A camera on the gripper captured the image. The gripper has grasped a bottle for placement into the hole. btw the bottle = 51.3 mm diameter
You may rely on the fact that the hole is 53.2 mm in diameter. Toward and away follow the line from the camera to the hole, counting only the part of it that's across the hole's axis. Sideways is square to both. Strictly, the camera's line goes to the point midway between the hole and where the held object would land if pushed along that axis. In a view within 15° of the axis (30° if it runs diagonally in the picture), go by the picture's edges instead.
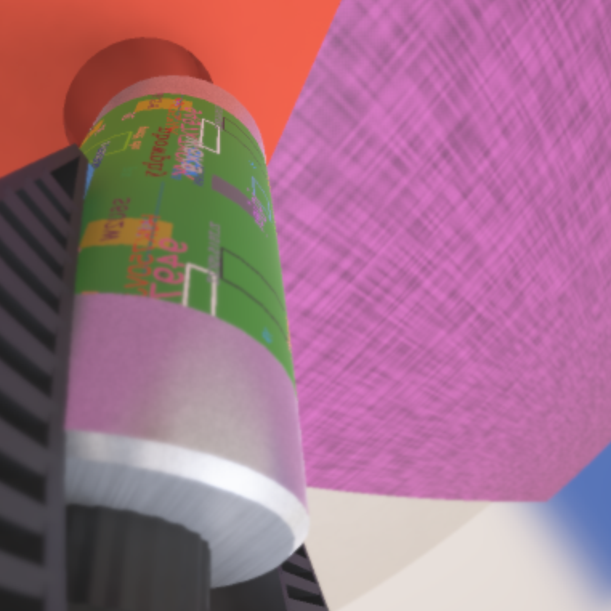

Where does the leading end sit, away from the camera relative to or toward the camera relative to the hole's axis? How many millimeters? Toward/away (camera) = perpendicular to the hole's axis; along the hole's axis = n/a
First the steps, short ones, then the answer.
Leading end at (175, 157), hole at (142, 114)
Gap along the axis ≈ 30.0 mm
Pushed straight in, it lands at (155, 122)
Its miss has a component of 13.9 px away from the camera
Scale that way ≈ 2.7 px/mm
Offset = 13.9 / 2.7 = 5.1 mm
Answer: 5.1 mm away
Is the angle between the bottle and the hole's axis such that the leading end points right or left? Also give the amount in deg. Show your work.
Leading end at (175, 157)
50 mm back along its center line: (156, 264)
If it were straight, that would be at (232, 251)
The difference has a component of 71.8 px left
At about 4.75 px/mm, that's 71.8 / 4.75 = 15.1 mm
Its back end leans asin(15.1 / 50) = 18° that way, so its leading end points right
Answer: 18° right
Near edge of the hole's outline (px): (104, 48)
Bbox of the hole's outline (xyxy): [63, 37, 217, 184]
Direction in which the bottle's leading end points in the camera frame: [0.01, -0.57, 0.82]
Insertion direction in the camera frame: [-0.31, -0.52, 0.80]
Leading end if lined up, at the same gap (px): (160, 147)
